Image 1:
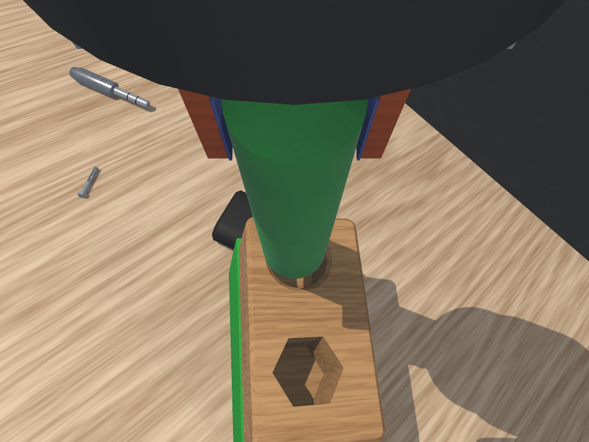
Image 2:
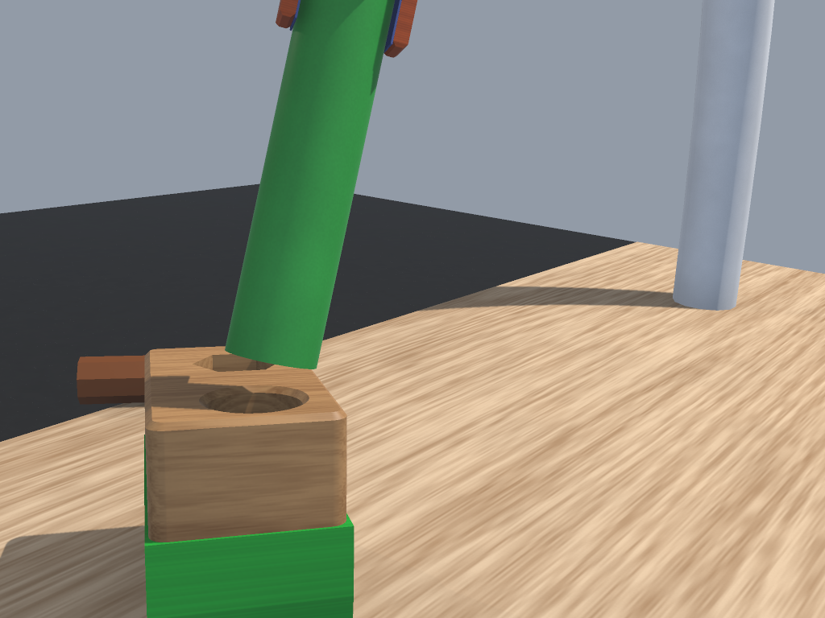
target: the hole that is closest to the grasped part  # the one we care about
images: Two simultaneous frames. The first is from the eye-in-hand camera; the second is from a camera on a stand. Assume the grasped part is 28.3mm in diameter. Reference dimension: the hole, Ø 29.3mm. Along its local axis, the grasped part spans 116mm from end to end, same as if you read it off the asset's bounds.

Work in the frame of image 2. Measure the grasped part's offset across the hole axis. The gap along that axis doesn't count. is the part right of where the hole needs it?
yes
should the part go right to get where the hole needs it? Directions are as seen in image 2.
no
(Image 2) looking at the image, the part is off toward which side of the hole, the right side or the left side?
the right side
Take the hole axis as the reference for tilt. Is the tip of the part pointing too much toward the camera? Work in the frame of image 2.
Yes
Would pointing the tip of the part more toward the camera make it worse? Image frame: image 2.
Yes
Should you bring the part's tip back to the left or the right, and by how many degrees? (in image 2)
The right, 12°
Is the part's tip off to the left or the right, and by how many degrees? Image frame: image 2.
The left, 12°
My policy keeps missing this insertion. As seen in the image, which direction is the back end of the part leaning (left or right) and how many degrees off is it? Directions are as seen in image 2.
Right, 12 degrees
